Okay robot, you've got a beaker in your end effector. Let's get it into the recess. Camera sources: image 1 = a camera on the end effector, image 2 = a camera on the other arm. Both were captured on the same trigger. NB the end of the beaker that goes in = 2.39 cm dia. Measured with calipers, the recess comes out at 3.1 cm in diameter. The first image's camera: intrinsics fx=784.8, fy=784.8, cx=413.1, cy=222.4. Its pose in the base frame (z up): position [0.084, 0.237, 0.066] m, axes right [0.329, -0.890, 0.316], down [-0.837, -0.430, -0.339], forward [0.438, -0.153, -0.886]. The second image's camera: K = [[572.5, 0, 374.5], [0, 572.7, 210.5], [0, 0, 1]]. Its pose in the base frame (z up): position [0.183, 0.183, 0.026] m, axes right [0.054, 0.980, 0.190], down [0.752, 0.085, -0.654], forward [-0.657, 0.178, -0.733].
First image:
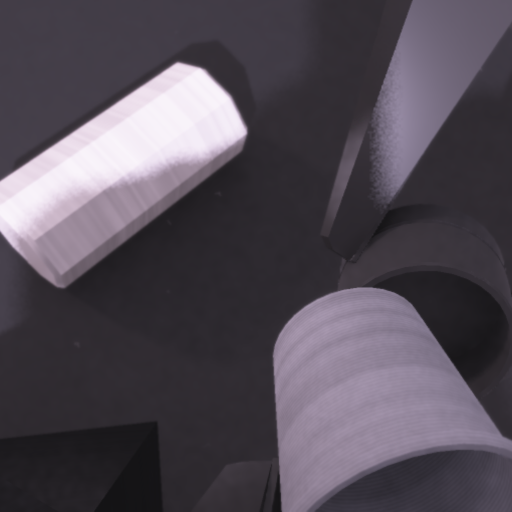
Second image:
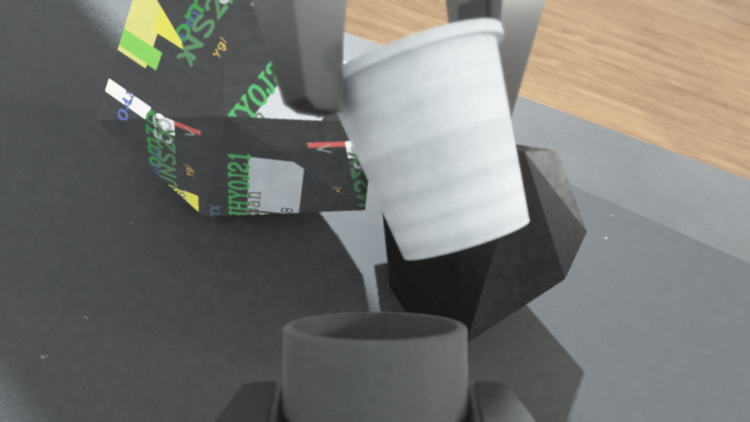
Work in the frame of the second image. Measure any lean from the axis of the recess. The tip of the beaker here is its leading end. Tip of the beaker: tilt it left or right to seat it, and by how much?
Left by 17.5°

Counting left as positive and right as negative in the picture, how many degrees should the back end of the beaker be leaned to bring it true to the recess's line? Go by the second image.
-17.5°

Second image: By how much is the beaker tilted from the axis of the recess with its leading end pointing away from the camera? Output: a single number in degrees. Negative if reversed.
5.4

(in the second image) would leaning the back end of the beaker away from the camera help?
yes
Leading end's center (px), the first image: x=349, y=347
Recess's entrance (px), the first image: x=425, y=343
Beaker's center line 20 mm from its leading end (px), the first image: x=383, y=447
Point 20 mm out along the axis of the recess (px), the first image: x=429, y=419
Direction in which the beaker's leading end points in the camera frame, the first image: [-0.30, -0.56, 0.77]
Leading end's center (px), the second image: x=465, y=238
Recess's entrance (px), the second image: x=375, y=324
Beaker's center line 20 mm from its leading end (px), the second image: x=432, y=135
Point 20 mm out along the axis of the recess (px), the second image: x=375, y=217
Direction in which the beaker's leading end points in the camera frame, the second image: [0.31, 0.95, 0.03]
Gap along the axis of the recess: 16.0 mm
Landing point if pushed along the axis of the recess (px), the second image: x=465, y=325
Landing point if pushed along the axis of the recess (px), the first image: x=354, y=291

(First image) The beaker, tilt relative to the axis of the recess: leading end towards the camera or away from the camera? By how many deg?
7.5° towards

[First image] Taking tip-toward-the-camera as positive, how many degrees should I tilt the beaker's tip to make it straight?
-7.5 degrees
